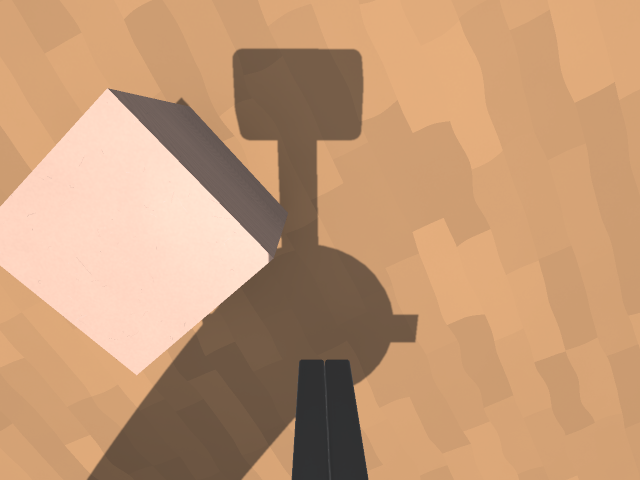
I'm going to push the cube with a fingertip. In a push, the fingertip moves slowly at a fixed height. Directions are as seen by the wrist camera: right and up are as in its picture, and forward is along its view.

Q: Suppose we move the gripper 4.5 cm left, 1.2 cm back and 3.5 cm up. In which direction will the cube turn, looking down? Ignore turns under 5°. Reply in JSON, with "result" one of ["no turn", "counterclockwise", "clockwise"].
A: {"result": "clockwise"}
